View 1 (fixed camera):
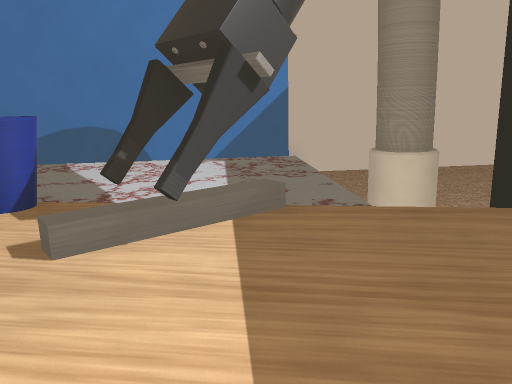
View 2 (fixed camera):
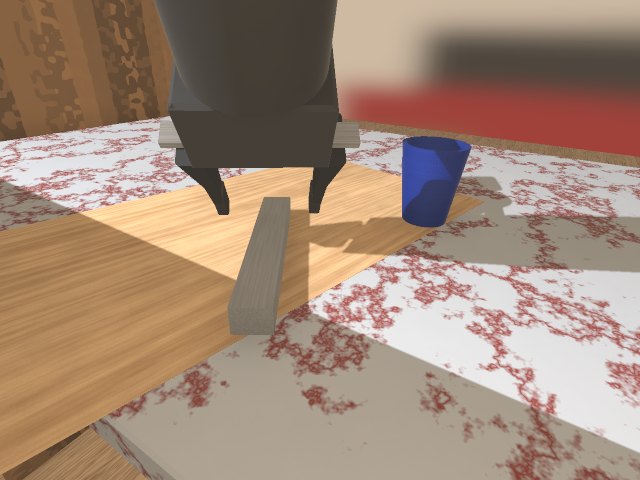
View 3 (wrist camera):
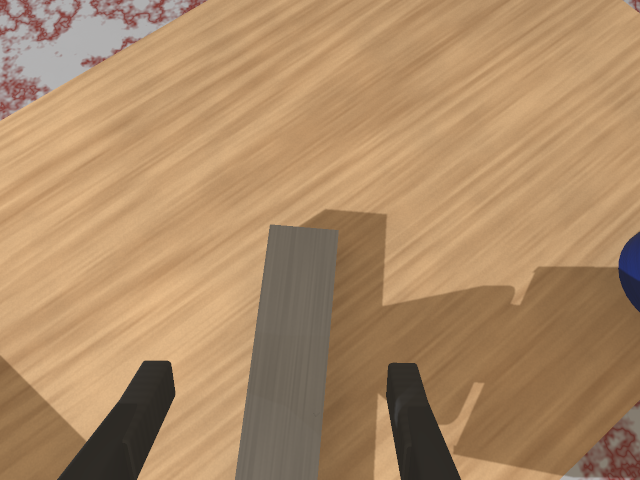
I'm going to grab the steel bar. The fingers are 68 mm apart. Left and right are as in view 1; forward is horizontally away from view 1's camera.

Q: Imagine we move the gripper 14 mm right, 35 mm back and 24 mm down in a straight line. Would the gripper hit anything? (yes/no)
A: yes
